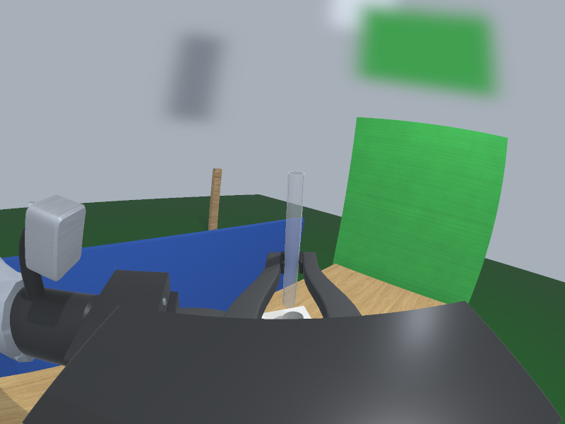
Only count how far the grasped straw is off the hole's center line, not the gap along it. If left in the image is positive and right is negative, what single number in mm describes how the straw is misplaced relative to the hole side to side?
+2.4 mm
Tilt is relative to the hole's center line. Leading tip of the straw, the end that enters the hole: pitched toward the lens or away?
Away
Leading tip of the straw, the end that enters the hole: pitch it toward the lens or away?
Toward the lens
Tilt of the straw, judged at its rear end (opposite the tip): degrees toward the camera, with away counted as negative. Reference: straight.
5.9°
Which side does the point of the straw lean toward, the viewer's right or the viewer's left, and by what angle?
The viewer's left, 3.4°
